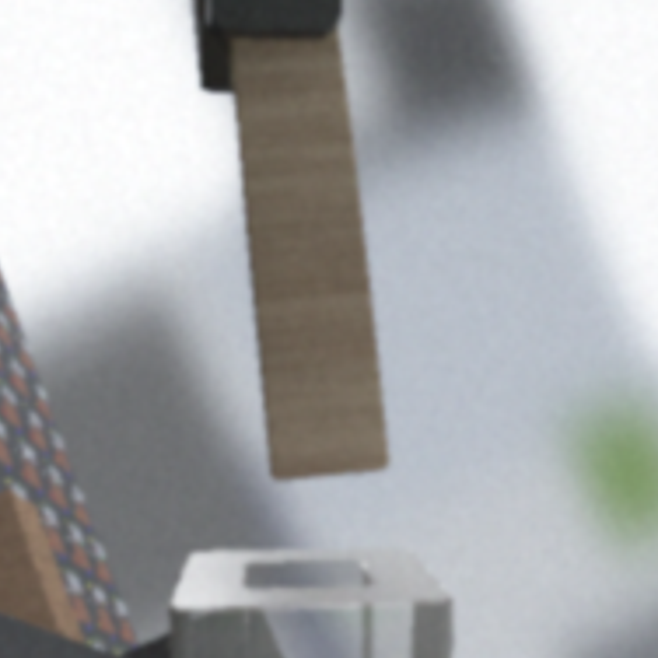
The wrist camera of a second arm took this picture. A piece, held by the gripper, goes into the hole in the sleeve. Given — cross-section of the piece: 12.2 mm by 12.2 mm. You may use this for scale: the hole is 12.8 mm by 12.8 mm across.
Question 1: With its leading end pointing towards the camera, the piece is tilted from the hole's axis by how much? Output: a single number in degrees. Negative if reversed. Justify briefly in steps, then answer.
Leading end at (327, 476)
50 mm back along its center line: (282, 50)
If it were straight, that would be at (321, 27)
The difference has a component of 18.9 px farther from the camera
At about 3.27 px/mm, that's 18.9 / 3.27 = 5.8 mm
Its rear end leans asin(5.8 / 50) = 7° that way, so its leading end points closer to the camera
Final answer: 7

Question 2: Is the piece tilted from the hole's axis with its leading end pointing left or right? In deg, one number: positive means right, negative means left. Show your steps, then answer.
Leading end at (327, 476)
50 mm back along its center line: (282, 50)
If it were straight, that would be at (321, 27)
The difference has a component of 39.8 px left
At about 9.01 px/mm, that's 39.8 / 9.01 = 4.4 mm
Its rear end leans asin(4.4 / 50) = 5° that way, so its leading end points right
Final answer: 5

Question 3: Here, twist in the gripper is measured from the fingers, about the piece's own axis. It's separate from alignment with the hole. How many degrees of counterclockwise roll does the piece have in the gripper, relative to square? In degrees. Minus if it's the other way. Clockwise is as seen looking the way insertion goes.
-7

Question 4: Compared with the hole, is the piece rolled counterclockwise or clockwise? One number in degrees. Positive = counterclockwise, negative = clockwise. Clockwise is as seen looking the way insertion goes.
-1
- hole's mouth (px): (306, 573)
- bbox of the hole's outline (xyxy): [243, 559, 375, 589]
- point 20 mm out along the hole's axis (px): (303, 379)
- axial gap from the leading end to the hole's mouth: 9.7 mm
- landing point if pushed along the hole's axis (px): (328, 565)
